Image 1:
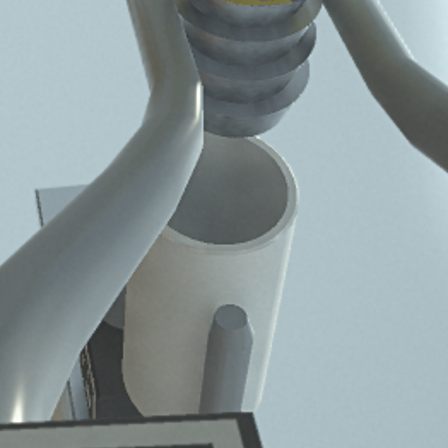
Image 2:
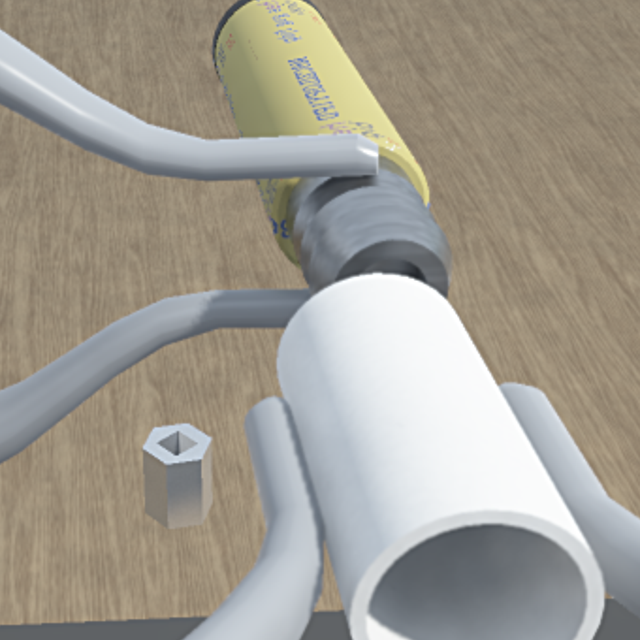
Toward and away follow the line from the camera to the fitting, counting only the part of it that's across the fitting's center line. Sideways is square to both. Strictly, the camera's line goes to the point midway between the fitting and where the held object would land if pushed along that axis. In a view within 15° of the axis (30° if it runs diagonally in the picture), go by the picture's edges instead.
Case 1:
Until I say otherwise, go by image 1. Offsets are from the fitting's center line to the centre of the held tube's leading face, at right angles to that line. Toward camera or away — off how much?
4.2 mm toward the camera.
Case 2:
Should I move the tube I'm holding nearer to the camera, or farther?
I should move it farther.
